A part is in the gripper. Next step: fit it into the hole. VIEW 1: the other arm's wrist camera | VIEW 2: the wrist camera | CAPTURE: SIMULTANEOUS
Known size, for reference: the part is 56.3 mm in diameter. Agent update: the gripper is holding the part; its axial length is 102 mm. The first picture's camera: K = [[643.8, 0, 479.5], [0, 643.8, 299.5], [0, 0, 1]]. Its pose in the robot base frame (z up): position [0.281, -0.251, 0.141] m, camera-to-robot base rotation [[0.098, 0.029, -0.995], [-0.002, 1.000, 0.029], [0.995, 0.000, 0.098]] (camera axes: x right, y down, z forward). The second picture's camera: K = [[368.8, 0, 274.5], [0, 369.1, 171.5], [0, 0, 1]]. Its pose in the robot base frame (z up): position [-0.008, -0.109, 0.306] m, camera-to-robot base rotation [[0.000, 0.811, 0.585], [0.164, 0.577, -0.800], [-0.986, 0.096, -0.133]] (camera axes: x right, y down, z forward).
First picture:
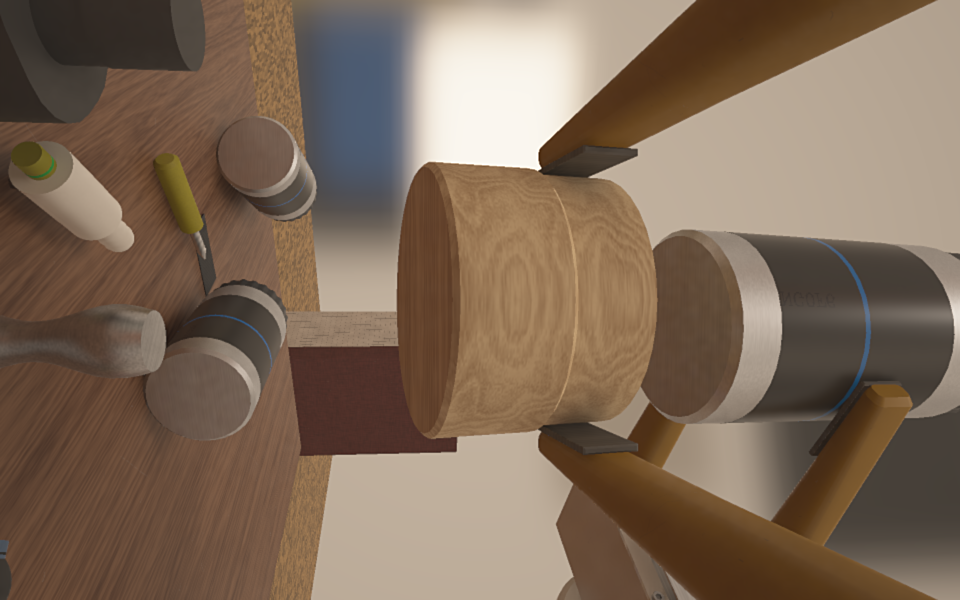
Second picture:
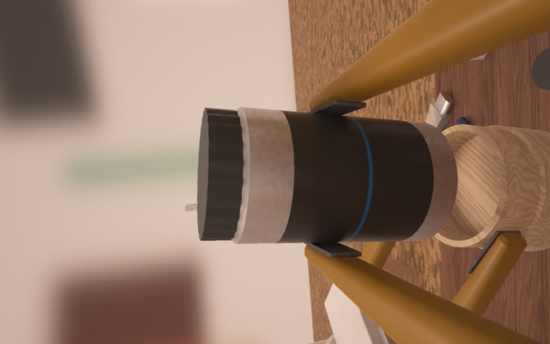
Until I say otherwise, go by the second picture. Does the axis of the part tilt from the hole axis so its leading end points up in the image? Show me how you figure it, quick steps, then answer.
Leading end at [417, 181]
50 mm back along its center line: [321, 178]
If it were straight, that would be at [320, 174]
The difference has a component of 3.4 px down in the image
At about 2.24 px/mm, that's 3.4 / 2.24 = 1.5 mm
Its rear end leans asin(1.5 / 50) = 2° that way, so its leading end points up in the image
Answer: Yes

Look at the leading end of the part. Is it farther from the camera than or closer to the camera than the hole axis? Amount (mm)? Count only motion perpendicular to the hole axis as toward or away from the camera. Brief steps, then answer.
The second picture: leading end at [417, 181], hole at [454, 185]
The first picture: leading end at [672, 325], hole at [590, 300]
Let g be the gap along the axis, d the offset away from the second picture's camera, and s the offset downward in the second picture
s ≈ -0.7 mm
In the second picture it looks 16.2 mm out along the axis: 0.76 g + 0.65 d = 16.2
In the first picture it looks 7.5 mm across the axis (down is positive): -0.81 d + 0.59 s = 7.5
Solving: g = 29.7 mm, d = -9.8 mm
Answer: Closer, 9.8 mm

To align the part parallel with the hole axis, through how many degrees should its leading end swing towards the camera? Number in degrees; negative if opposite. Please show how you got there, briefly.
If it were straight, the part would be seen about 54° from end-on
It's seen about 53° from end-on
Its rear end leans 54 - 53 = 1° closer to the camera, so its leading end points farther from the camera
Answer: 1
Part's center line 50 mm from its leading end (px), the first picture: [812, 328]
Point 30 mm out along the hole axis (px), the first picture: [686, 300]
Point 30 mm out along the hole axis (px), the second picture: [404, 181]
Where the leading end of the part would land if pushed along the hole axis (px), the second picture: [468, 184]
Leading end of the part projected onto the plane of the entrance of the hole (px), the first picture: [579, 327]

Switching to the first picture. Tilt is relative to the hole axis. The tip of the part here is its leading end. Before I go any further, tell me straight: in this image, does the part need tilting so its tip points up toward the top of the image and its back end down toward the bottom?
No

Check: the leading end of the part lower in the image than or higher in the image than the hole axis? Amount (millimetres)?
Lower, 7.4 mm

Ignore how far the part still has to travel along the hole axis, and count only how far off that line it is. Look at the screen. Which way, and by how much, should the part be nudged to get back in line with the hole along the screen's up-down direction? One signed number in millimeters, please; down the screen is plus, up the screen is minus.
-7.4 mm
